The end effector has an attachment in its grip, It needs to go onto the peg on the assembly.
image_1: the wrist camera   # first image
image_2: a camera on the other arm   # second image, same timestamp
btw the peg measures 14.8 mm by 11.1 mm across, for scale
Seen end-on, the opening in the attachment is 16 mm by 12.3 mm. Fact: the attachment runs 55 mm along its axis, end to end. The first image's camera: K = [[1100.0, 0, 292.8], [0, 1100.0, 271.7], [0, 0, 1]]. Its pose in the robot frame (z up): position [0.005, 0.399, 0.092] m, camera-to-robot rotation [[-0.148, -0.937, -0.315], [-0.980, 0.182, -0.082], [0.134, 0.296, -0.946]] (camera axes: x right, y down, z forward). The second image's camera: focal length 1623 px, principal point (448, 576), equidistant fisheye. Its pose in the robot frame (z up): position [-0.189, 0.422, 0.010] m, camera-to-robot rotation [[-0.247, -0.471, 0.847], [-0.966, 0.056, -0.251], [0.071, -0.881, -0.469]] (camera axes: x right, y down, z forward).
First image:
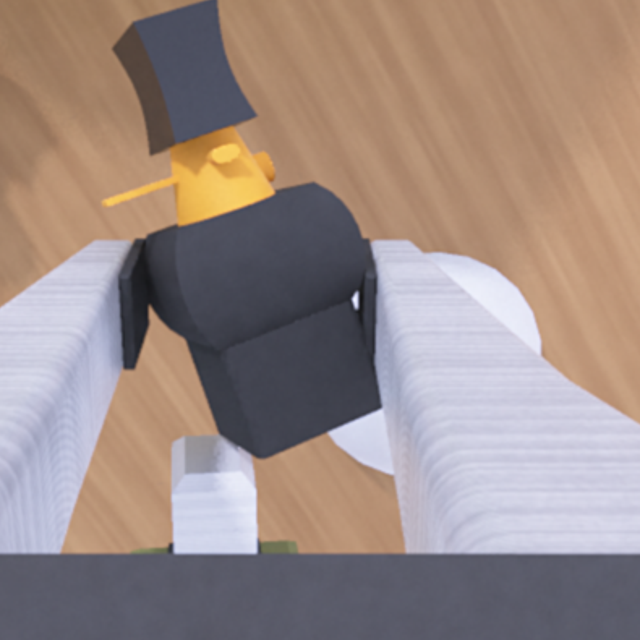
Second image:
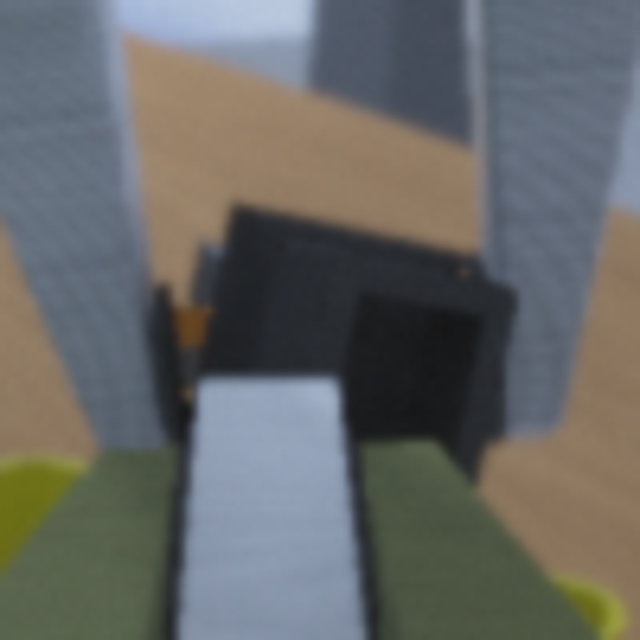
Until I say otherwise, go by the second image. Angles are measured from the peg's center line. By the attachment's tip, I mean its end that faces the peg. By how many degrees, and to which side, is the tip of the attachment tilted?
19° to the right

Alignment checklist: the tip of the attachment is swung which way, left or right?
right

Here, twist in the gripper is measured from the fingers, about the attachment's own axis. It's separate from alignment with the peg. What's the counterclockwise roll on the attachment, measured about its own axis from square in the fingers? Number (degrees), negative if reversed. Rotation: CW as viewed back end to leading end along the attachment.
19

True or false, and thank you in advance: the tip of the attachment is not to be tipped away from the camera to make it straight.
False

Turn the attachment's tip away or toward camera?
away

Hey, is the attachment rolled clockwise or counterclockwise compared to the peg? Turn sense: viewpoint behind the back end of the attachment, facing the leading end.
Counterclockwise

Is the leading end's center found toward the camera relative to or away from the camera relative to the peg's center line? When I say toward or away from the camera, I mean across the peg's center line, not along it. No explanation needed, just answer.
Toward

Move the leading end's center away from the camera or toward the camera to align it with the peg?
Away
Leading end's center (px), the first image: (299, 420)
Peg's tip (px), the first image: (211, 453)
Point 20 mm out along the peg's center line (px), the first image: (208, 317)
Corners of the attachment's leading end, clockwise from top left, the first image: (217, 434), (333, 386), (391, 405), (260, 462)
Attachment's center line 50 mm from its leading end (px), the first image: (175, 64)
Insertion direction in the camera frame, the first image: [0.00, 0.95, 0.32]
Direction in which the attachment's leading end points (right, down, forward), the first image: [0.32, 0.94, 0.11]
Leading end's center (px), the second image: (404, 392)
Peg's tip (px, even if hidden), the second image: (268, 453)
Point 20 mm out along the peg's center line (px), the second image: (268, 365)
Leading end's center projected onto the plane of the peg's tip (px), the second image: (409, 418)
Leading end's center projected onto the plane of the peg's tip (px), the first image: (299, 459)
